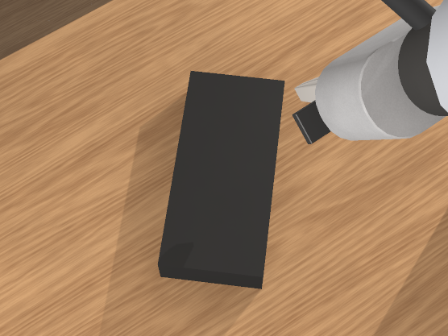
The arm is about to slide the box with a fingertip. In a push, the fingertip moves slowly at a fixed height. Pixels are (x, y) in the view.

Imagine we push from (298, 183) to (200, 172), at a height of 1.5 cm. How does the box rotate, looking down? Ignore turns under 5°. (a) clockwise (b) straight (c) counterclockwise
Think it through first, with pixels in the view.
In the view, it goes mostly left.
The center of mass is at (224, 175).
The push's line passes through the center of mass.
Pushing left, through the center of mass, slides it with almost no turn.
Answer: b
